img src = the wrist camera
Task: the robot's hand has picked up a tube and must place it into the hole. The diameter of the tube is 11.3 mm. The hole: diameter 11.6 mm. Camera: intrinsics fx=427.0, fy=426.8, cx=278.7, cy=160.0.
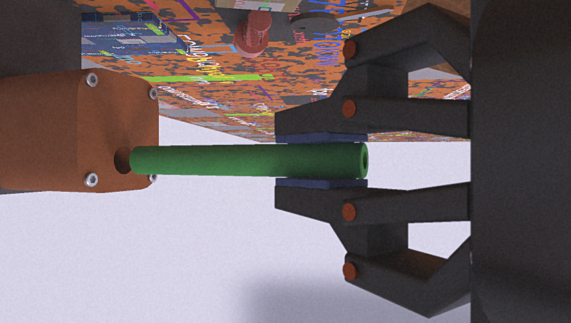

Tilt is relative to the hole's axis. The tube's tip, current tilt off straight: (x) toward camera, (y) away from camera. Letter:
y
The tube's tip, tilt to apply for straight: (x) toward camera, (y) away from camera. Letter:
x
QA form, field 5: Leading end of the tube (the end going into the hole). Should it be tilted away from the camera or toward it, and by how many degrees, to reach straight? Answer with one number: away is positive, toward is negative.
-2°
